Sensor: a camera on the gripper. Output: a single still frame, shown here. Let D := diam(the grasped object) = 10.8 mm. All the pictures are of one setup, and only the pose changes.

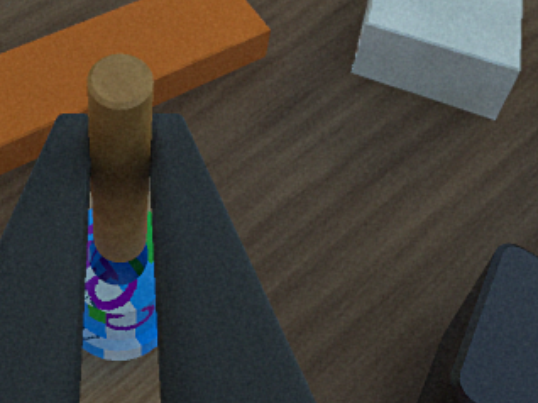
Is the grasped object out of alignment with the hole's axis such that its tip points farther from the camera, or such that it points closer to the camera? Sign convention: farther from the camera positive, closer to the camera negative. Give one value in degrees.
0
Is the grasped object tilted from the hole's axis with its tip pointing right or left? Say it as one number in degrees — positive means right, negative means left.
0
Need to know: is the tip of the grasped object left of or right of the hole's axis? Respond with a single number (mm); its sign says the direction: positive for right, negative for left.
0.3
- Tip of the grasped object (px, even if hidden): (120, 237)

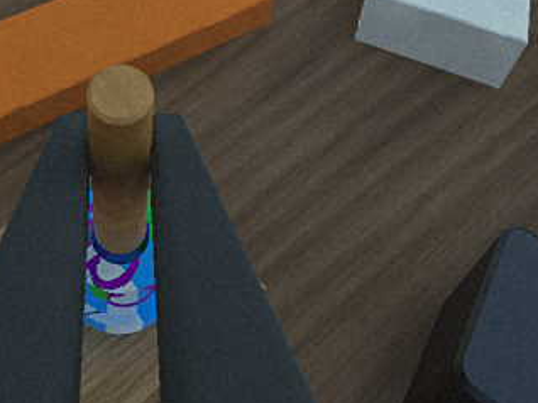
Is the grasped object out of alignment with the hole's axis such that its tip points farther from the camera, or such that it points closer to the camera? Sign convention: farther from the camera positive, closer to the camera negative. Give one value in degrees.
0
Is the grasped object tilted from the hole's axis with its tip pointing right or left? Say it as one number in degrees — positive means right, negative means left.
0
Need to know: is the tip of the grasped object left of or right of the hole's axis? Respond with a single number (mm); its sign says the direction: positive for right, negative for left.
0.0
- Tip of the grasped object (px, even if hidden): (120, 227)

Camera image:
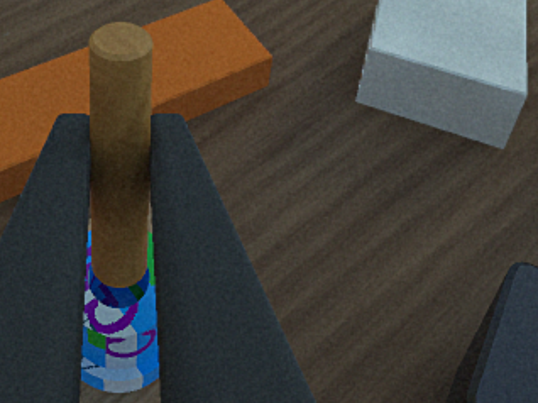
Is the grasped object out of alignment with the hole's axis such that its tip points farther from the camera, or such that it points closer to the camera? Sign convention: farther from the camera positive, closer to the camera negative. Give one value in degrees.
-11
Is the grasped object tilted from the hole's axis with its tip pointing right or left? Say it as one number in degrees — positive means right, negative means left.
0
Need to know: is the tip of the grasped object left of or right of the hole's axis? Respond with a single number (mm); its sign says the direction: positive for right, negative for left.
0.1
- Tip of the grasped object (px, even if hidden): (119, 265)

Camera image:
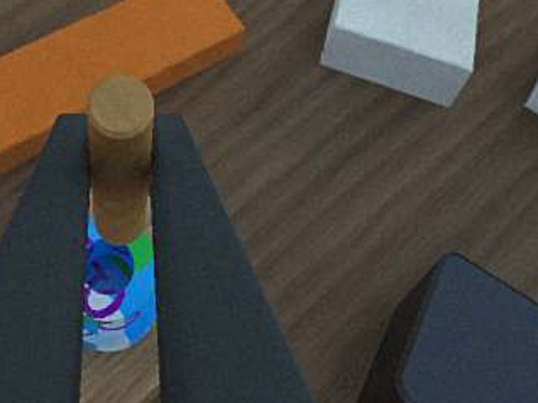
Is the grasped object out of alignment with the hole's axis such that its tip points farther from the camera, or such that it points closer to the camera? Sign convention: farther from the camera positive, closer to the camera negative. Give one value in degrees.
1
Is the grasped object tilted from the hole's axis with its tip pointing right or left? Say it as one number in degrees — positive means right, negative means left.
0
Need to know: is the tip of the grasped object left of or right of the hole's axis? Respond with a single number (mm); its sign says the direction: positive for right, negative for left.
2.8
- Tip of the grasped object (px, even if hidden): (119, 219)

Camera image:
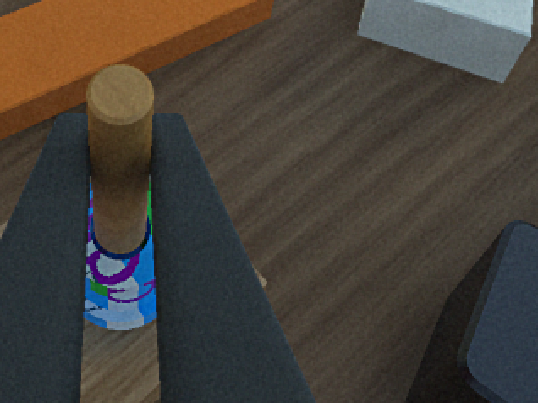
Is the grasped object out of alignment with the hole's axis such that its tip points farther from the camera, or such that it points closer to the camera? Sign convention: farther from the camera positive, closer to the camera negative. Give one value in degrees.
0
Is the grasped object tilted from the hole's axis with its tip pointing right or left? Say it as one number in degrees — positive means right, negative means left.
0
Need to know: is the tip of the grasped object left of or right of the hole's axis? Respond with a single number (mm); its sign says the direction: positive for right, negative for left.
0.0
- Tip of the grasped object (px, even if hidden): (120, 227)

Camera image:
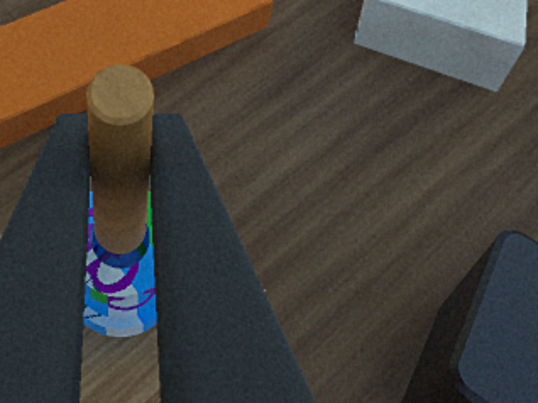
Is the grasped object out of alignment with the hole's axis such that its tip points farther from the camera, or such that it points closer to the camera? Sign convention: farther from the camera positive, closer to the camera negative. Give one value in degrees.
0
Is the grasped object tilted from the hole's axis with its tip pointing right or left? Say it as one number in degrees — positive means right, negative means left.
0
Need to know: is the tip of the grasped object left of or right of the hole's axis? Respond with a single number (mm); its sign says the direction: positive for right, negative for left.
0.0
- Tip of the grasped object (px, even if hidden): (120, 227)

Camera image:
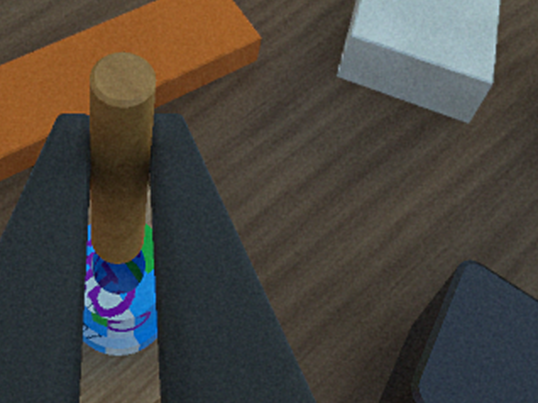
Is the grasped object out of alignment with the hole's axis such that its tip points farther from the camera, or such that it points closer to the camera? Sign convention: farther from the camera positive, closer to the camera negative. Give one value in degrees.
-5
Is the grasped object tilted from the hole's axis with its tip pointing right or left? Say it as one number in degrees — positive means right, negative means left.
-1
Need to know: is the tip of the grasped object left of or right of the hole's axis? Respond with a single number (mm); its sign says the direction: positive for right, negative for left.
-0.2
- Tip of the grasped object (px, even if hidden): (117, 238)

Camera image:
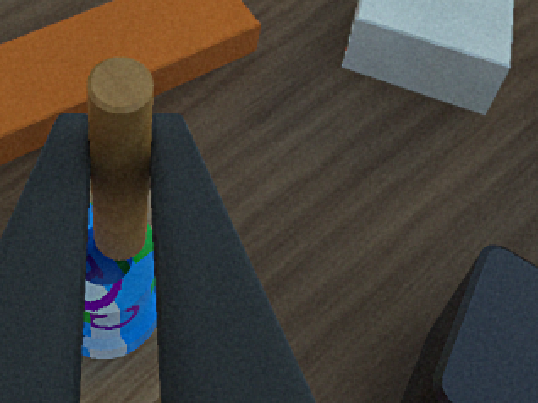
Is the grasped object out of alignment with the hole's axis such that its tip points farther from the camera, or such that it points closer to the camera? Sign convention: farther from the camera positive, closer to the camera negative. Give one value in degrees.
0
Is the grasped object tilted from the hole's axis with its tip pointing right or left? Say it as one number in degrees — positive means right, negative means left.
0
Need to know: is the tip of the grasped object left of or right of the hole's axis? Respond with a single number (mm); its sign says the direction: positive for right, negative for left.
3.5
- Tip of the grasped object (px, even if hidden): (120, 234)
